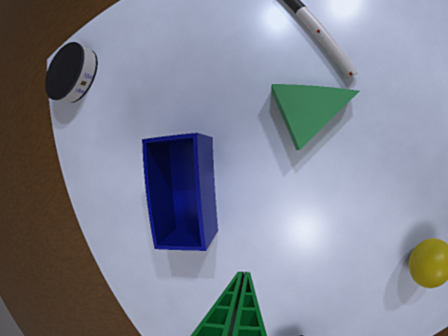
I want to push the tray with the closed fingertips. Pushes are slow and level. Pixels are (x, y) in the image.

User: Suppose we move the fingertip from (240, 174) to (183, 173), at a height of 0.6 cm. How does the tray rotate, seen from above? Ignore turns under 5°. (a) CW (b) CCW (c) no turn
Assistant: b

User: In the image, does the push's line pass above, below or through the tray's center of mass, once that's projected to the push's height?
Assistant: Above it
